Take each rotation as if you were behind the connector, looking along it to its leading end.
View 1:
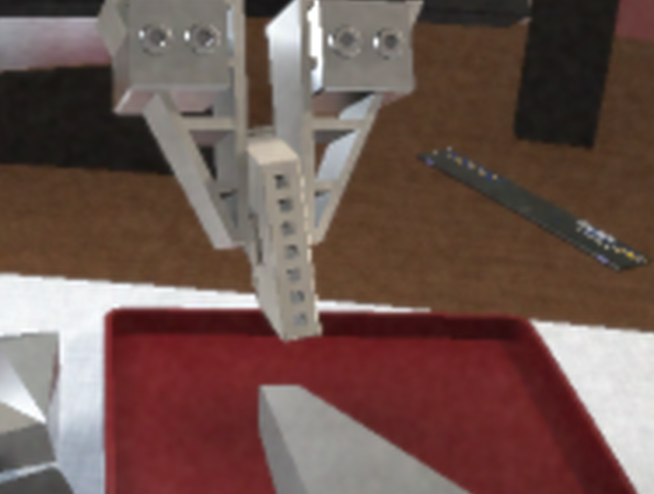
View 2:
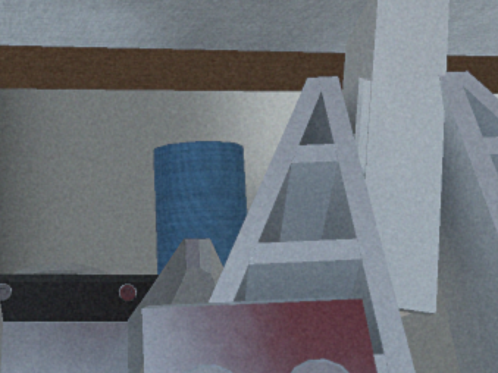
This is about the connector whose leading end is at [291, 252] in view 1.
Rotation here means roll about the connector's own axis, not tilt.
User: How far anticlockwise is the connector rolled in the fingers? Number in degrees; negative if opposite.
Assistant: -10.7
